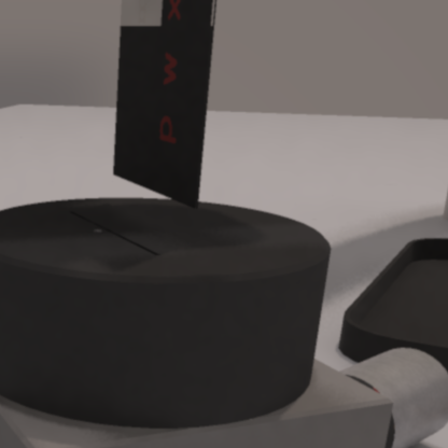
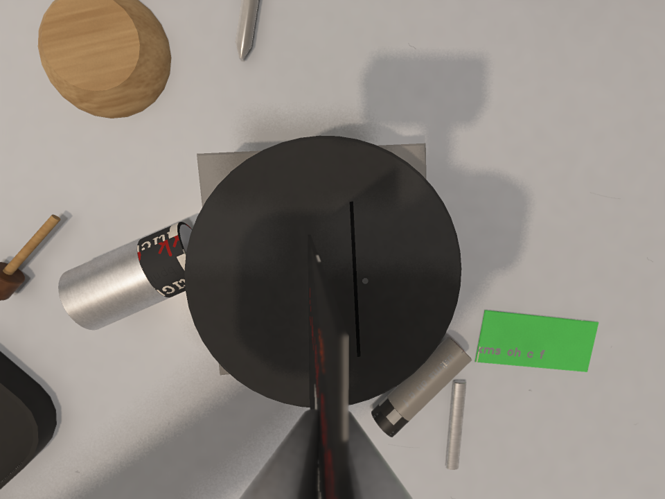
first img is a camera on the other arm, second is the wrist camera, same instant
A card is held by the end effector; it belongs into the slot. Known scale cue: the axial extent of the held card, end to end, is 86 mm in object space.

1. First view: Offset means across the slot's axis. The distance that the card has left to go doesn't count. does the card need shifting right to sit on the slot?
no

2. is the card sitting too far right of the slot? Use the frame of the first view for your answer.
yes

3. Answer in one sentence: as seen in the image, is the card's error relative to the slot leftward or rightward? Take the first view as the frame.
Its error is rightward.

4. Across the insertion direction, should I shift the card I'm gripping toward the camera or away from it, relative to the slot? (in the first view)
I should shift it toward the camera.

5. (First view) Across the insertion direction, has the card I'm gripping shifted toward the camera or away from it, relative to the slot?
It has shifted away from the camera.
